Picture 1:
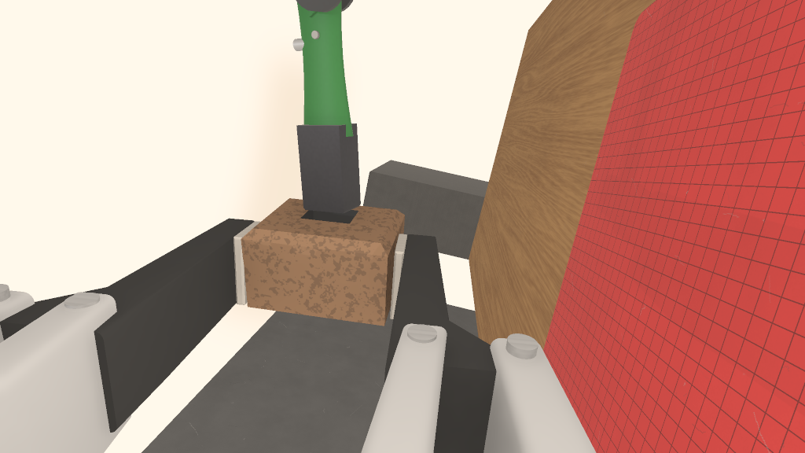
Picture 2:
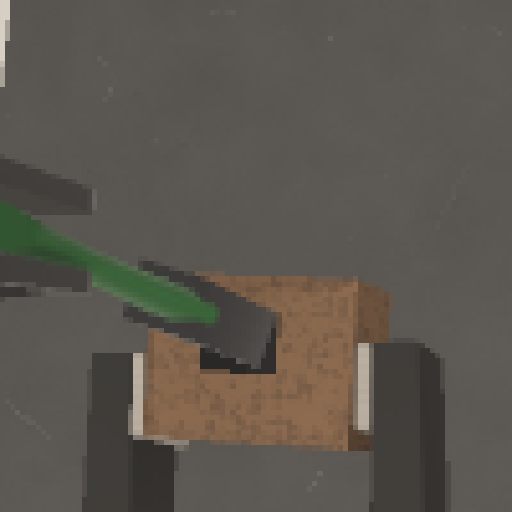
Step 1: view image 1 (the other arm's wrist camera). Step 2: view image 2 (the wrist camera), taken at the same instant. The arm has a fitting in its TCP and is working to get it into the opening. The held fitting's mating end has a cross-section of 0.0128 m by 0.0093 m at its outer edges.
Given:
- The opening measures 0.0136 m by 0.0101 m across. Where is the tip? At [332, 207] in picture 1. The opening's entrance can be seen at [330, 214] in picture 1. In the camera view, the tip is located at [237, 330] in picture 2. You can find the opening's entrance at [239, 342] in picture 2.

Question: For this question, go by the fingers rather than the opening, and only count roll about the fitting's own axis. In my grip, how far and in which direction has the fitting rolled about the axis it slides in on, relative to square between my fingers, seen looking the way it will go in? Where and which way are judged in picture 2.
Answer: 14° clockwise
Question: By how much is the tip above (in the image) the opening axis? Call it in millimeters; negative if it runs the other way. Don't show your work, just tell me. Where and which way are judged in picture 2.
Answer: 1.9
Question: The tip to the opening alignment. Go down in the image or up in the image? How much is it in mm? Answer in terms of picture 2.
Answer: down, 1.9 mm
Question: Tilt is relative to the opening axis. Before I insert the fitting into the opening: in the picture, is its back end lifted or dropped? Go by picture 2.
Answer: Lifted
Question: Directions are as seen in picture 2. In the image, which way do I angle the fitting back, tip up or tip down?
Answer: Tip up
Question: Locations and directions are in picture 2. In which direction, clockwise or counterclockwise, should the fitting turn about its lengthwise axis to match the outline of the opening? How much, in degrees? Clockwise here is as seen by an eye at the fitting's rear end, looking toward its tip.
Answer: counterclockwise, 15 degrees
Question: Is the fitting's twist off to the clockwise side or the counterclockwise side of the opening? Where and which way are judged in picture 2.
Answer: clockwise
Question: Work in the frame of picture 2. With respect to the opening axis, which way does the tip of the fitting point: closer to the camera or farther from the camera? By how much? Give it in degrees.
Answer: closer, 6 degrees
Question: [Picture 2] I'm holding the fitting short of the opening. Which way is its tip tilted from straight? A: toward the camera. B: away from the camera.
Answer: A
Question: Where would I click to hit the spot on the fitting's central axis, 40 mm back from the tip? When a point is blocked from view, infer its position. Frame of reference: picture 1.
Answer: [322, 54]
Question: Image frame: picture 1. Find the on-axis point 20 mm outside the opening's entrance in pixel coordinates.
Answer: [329, 142]
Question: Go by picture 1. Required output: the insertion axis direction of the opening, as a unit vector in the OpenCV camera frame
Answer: [-0.06, 0.92, 0.39]
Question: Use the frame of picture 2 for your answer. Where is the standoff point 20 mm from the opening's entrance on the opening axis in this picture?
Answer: [188, 331]
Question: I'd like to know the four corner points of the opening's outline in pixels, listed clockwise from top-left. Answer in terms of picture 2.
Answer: [202, 310], [279, 313], [275, 374], [199, 370]
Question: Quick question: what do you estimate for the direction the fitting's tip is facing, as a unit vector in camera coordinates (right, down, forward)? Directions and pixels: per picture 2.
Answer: [0.34, 0.07, 0.94]
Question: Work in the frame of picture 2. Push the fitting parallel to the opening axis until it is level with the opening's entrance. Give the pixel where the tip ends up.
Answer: [239, 330]
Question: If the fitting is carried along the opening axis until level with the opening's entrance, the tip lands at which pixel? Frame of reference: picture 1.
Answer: [332, 211]
